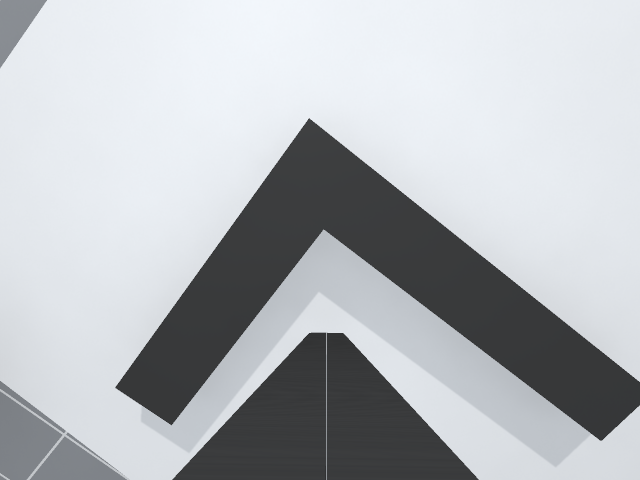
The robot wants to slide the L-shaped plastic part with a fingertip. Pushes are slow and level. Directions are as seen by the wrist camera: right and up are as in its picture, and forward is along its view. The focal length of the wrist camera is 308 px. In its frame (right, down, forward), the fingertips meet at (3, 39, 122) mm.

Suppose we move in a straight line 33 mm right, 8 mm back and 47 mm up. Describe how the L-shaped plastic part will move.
It slides along with almost no turn.

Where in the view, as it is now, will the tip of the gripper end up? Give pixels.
(415, 218)

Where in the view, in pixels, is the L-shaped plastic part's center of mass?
(365, 291)

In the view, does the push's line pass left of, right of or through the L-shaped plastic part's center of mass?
Through it
